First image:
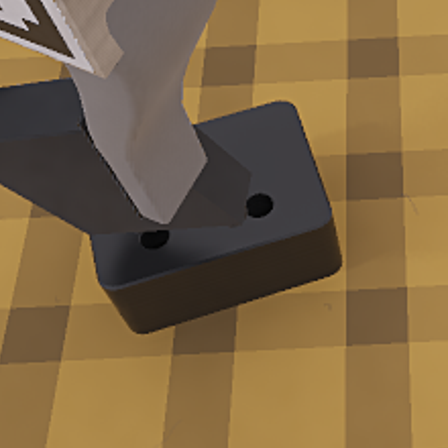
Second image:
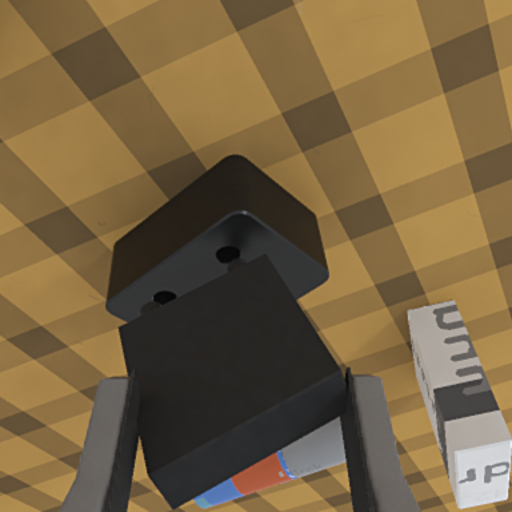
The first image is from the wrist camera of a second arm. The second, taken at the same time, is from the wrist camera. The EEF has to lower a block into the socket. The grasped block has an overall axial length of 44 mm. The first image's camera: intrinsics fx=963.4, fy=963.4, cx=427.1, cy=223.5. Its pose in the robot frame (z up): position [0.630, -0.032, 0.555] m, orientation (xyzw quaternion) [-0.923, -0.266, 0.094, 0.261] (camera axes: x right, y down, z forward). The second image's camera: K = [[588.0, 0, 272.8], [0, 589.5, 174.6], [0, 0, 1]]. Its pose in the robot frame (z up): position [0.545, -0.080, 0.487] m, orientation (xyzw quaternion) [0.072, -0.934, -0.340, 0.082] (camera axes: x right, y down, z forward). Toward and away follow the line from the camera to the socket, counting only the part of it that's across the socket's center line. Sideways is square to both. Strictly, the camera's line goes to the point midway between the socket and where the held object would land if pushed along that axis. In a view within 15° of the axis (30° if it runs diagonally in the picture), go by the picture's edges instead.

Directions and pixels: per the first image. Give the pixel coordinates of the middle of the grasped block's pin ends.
(189, 219)

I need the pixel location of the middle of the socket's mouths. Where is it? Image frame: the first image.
(207, 220)

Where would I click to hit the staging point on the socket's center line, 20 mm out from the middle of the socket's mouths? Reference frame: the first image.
(181, 161)

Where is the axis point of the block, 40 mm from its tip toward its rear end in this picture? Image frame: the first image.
(45, 120)

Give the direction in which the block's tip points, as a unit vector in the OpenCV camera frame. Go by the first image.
[0.36, 0.38, 0.85]

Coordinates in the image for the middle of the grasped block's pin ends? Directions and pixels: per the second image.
(194, 287)

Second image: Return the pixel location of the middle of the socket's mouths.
(195, 277)

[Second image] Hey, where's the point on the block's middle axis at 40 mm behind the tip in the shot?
(250, 424)

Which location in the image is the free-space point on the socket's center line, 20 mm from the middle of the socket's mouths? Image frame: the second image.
(196, 351)

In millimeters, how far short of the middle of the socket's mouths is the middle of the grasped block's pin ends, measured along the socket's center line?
6.2 mm

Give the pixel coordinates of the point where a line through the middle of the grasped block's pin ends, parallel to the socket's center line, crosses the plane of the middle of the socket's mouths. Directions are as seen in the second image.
(194, 266)

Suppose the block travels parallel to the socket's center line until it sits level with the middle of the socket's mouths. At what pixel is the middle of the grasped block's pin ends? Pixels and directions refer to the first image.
(197, 236)

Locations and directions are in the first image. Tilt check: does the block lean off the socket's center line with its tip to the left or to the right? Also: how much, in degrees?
right, 20 degrees

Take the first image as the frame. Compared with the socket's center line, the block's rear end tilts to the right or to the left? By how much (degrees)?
left, 20 degrees

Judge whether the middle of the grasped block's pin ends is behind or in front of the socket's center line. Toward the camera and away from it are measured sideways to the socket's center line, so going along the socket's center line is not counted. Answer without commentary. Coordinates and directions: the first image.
in front

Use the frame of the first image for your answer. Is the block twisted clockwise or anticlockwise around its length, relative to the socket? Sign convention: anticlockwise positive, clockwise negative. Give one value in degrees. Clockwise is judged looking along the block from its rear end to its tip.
-26

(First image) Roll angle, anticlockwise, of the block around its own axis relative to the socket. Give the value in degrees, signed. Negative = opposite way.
-26

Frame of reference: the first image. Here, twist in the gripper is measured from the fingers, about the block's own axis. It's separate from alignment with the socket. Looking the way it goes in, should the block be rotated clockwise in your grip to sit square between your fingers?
Yes

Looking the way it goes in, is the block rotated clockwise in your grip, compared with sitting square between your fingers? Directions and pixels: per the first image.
No

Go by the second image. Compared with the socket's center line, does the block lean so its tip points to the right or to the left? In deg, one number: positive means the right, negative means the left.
-13

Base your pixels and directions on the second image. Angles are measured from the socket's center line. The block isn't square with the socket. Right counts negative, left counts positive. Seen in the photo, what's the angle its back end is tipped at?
-13°
